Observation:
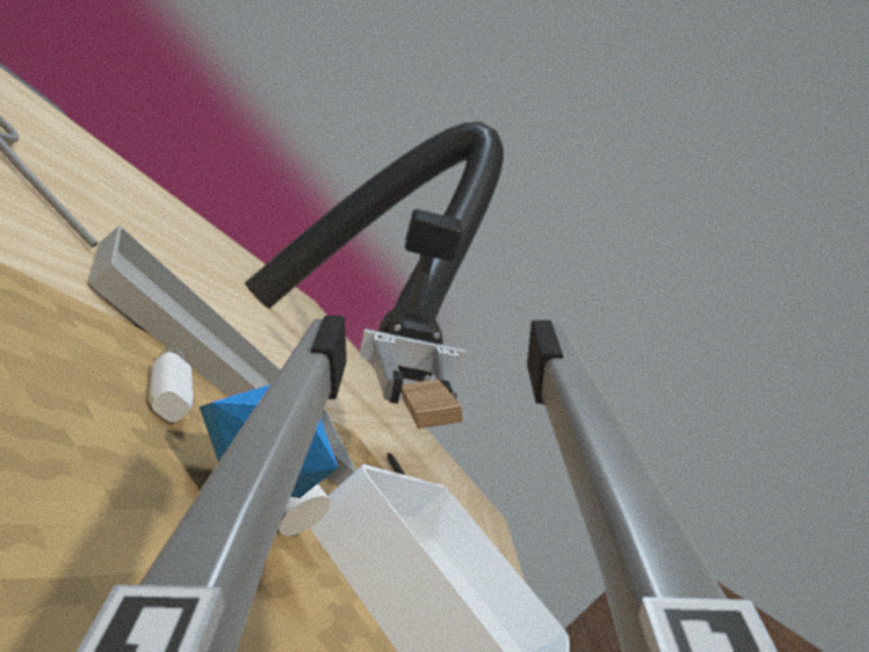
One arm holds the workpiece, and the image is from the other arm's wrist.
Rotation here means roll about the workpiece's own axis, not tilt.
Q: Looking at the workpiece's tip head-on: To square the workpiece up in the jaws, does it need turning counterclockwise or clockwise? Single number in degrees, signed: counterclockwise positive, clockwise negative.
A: -19
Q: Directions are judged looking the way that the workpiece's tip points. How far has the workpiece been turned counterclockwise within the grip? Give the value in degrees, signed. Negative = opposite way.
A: -19
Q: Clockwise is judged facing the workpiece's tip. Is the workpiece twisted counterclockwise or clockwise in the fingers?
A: Counterclockwise
